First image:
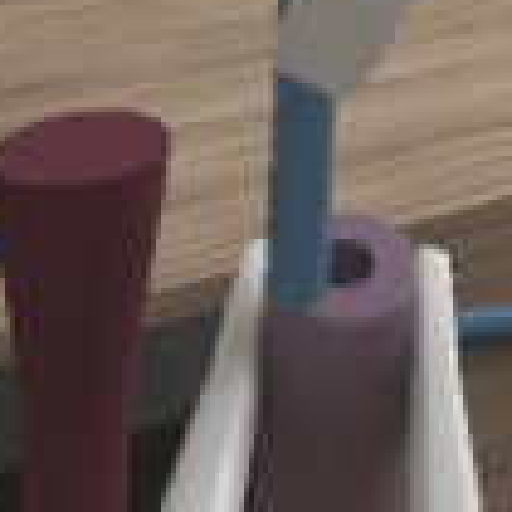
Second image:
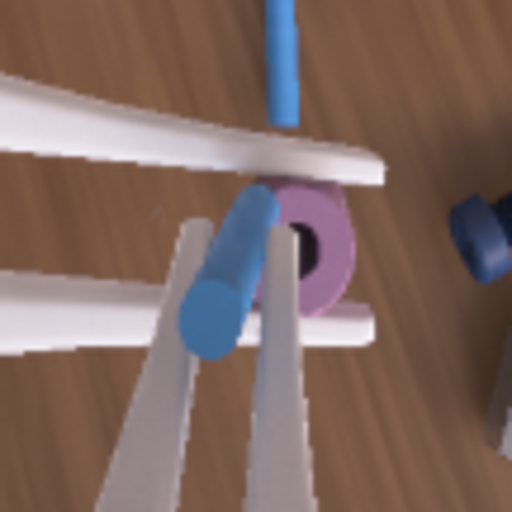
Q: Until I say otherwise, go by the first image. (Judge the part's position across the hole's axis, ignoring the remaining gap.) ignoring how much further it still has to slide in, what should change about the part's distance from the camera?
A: make it farther

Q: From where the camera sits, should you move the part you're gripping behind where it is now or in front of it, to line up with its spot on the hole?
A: Behind

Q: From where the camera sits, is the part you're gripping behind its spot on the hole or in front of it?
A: In front

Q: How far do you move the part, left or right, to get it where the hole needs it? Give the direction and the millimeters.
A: 4 mm right
